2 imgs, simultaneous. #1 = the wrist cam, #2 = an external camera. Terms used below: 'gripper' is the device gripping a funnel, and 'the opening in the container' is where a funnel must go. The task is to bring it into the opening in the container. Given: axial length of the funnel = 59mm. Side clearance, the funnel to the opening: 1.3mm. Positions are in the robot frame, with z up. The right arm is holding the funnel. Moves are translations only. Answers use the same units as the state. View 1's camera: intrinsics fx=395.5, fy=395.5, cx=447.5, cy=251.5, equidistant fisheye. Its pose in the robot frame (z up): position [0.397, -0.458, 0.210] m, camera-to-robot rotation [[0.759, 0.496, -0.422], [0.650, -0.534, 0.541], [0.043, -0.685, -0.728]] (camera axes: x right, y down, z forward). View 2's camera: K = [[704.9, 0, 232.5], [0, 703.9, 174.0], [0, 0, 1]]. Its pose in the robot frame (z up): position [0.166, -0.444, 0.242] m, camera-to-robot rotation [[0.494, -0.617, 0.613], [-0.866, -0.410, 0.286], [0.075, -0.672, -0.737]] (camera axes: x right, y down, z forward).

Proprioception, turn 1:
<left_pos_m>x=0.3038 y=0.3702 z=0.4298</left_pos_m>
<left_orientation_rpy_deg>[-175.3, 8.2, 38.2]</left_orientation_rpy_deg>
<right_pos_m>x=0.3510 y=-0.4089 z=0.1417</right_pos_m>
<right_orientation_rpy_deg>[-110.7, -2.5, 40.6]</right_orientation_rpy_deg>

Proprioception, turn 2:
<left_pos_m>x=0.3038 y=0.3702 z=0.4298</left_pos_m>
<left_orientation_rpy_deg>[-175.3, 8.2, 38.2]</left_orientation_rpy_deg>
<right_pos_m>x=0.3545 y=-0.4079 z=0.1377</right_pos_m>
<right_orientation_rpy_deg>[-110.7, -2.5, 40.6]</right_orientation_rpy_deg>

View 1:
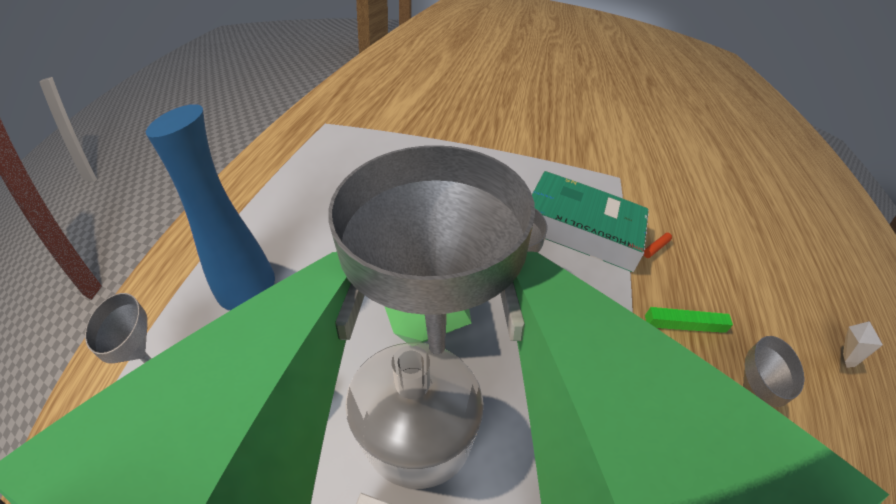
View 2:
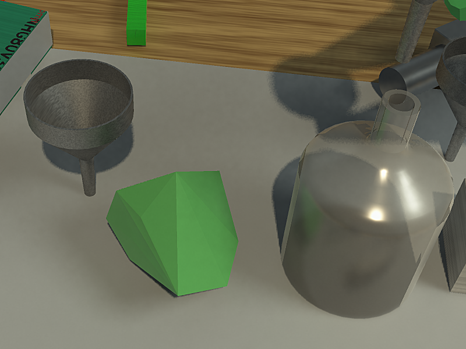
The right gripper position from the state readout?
x=0.3545 y=-0.4079 z=0.1377
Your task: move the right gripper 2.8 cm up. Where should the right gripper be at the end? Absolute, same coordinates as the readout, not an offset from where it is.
x=0.3545 y=-0.4079 z=0.1657
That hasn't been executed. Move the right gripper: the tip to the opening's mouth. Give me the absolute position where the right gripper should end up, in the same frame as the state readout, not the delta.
x=0.3476 y=-0.4131 z=0.1261
